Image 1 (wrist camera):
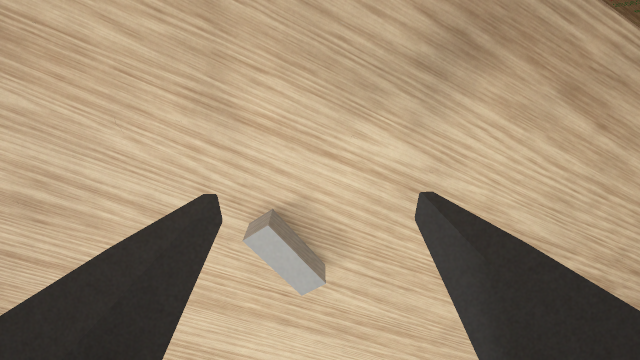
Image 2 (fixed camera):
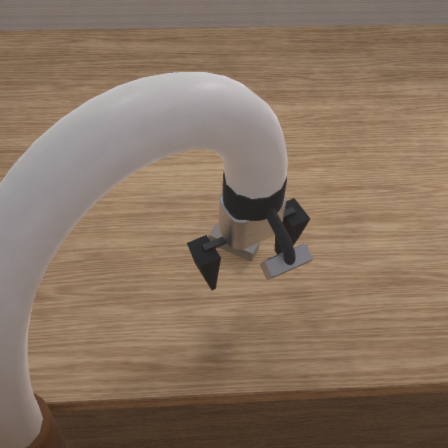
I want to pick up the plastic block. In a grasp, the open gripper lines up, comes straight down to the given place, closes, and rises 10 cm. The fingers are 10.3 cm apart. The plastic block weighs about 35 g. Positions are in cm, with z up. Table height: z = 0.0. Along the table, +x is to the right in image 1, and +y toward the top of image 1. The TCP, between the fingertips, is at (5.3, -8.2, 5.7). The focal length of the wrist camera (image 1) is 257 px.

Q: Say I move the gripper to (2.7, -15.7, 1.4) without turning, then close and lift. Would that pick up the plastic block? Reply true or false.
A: true
